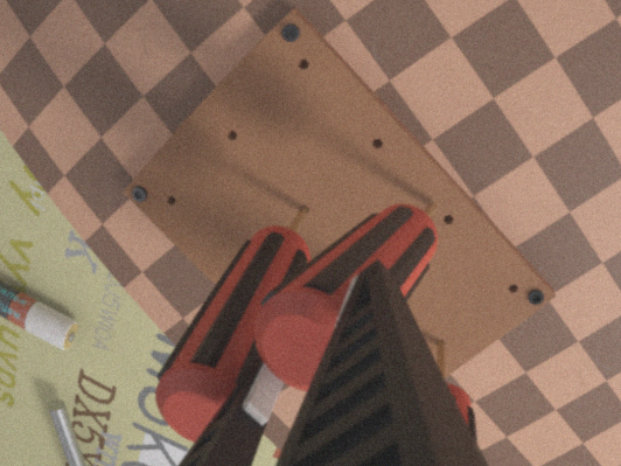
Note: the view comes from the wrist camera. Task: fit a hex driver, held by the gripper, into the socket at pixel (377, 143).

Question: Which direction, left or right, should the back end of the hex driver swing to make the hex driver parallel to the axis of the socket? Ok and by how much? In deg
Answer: Right, 12.2 degrees
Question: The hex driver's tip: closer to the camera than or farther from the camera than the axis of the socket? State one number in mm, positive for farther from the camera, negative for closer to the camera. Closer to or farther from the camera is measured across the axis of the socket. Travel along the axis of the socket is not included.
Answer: 18.4
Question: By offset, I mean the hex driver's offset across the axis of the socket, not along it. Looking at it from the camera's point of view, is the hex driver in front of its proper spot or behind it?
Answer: behind
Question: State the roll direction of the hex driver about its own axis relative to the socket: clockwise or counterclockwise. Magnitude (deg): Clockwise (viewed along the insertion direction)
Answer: Can't tell exactly from this view: probably between 26.0 degrees clockwise and 5.0 degrees counterclockwise. A closer look or another angle would help.
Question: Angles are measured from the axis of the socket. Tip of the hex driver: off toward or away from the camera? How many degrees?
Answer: Away, 6.1°
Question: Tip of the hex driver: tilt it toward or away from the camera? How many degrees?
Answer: Toward, 6.1°
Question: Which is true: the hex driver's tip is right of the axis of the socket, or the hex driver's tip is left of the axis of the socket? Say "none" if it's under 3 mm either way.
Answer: Right
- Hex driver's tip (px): [433, 206]
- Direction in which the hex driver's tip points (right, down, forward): [0.15, -0.22, 0.97]
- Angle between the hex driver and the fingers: 10.9 degrees
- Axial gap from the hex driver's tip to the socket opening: 1.5 mm
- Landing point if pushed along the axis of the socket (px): [433, 204]
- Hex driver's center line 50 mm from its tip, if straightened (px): [432, 270]
